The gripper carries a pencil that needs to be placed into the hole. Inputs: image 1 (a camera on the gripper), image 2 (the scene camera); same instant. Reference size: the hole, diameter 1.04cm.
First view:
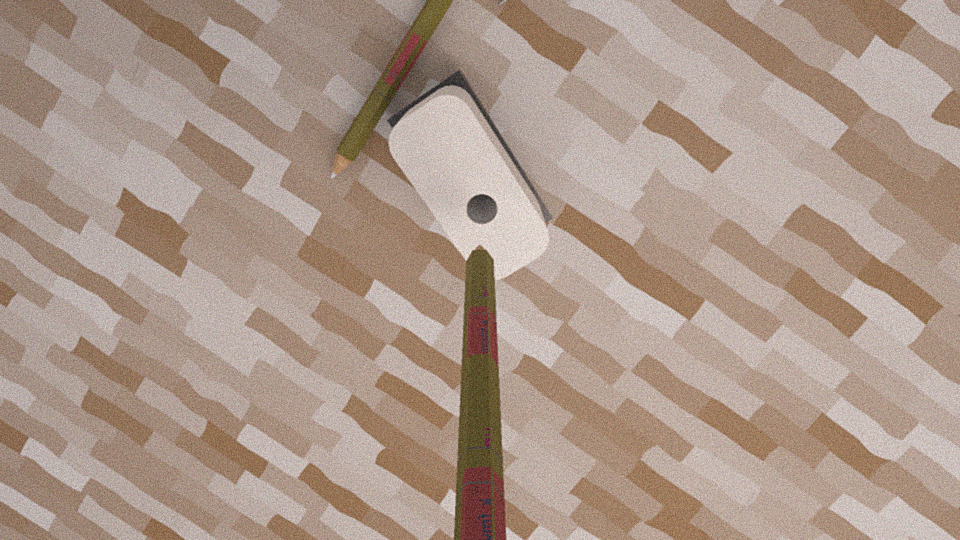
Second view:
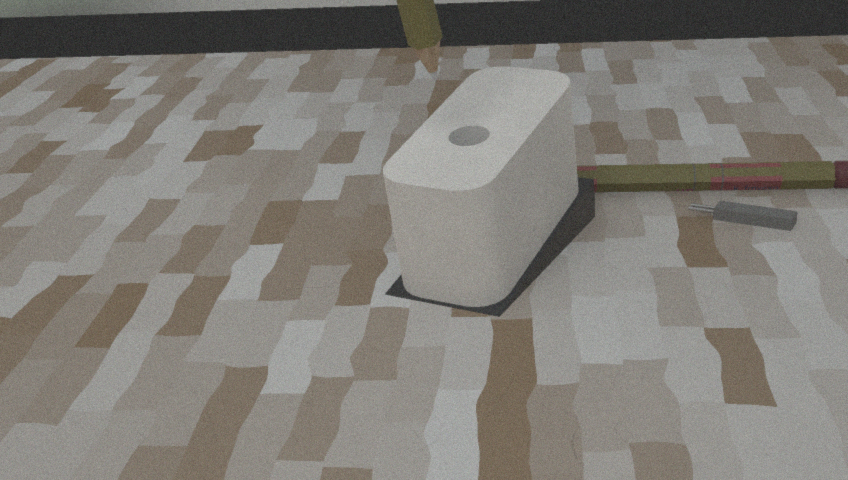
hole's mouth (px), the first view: [481, 209]
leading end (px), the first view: [480, 245]
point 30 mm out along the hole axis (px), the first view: [482, 237]
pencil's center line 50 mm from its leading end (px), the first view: [480, 334]
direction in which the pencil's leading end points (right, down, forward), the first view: [0.00, -0.46, 0.89]
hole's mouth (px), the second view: [469, 135]
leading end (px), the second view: [435, 79]
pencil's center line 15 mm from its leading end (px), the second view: [420, 23]
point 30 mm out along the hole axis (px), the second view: [454, 22]
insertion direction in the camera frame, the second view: [0.14, 0.83, 0.55]
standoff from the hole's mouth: 17.5 mm
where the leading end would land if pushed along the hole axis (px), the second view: [444, 144]
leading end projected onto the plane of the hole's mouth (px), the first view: [480, 228]
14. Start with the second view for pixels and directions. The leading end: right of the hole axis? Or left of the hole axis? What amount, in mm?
left, 6.2 mm
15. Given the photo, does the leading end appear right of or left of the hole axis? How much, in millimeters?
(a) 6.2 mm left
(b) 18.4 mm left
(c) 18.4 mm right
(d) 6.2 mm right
a
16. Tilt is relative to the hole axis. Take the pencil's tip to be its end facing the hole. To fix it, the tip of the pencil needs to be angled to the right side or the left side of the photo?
It needs to be angled to the left side.
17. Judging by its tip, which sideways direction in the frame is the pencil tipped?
Right
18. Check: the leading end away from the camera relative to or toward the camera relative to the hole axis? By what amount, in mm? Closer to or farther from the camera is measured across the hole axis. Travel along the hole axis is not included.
toward, 2.5 mm
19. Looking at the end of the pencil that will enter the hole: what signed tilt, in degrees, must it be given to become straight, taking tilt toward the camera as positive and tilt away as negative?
3°
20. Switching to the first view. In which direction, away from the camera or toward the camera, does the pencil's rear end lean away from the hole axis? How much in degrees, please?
away, 6 degrees
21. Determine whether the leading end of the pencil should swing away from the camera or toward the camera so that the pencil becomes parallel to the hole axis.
away
